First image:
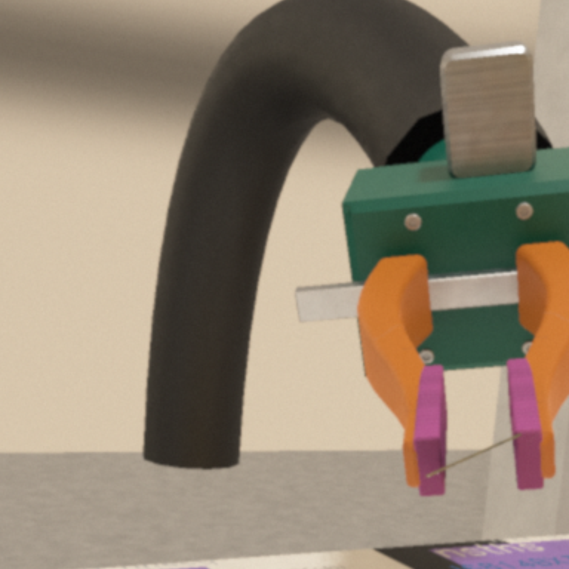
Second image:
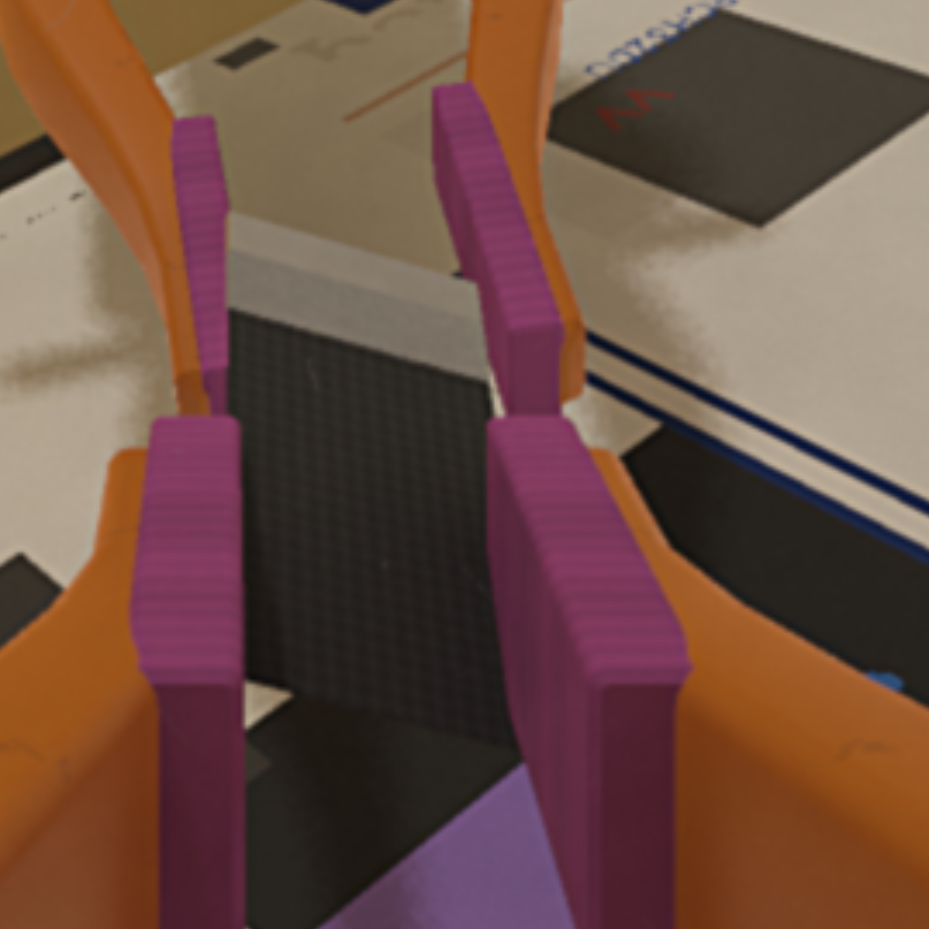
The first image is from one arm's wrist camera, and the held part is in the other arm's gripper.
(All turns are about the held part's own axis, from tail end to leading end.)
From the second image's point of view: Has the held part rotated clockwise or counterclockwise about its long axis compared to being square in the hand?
Clockwise
